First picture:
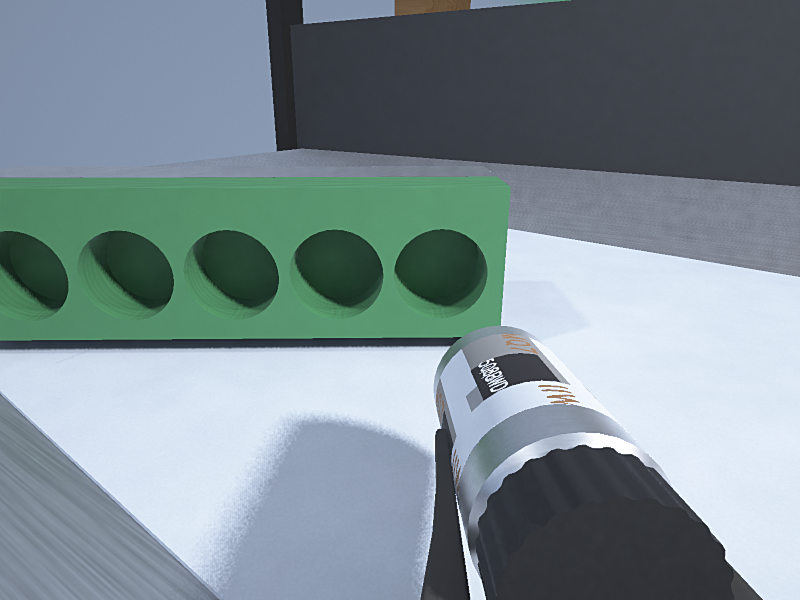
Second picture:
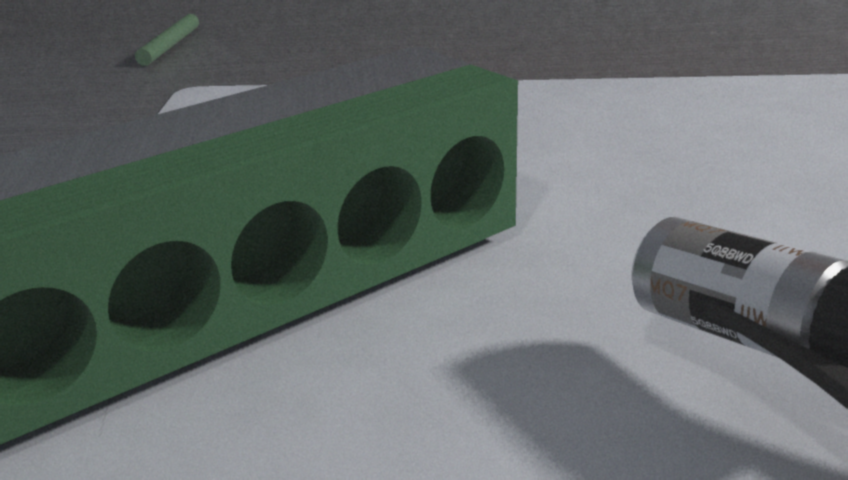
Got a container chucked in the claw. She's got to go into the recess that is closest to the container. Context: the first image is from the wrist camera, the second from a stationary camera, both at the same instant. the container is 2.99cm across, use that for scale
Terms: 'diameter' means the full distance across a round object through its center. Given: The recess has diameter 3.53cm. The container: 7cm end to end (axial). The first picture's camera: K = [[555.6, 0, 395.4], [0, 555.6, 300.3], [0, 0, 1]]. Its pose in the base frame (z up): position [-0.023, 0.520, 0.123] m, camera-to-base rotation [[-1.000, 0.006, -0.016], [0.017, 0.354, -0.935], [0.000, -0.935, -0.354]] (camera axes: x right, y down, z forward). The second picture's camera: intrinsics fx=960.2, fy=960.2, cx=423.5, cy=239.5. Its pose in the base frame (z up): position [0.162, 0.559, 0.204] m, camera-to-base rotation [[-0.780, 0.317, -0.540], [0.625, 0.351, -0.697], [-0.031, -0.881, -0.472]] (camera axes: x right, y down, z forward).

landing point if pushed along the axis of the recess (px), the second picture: (479, 180)
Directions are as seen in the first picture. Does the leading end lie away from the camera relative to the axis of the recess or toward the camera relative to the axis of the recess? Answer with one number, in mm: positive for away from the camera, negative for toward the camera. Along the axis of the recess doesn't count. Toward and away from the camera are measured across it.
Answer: 2.3
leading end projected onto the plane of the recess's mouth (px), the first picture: (455, 276)
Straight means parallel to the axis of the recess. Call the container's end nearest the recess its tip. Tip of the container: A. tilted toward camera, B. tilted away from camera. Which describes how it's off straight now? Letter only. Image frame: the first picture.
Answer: B
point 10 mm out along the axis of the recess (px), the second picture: (486, 191)
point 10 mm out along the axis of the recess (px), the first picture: (443, 283)
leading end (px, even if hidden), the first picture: (495, 383)
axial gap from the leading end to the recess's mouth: 82.0 mm
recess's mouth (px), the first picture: (440, 275)
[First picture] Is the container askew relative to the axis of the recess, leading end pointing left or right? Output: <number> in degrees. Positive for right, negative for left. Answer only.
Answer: -3
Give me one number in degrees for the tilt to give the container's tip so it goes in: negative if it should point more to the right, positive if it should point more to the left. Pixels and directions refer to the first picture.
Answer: -3°
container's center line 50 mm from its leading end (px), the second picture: (811, 309)
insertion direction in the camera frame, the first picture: [-0.02, -0.35, 0.94]
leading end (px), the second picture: (659, 263)
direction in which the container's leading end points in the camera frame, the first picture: [-0.02, -0.22, 0.97]
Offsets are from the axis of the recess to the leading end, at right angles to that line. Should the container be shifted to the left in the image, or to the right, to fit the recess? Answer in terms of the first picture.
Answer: It should be shifted to the left.
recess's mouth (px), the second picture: (468, 183)
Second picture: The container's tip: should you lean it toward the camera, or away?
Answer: toward
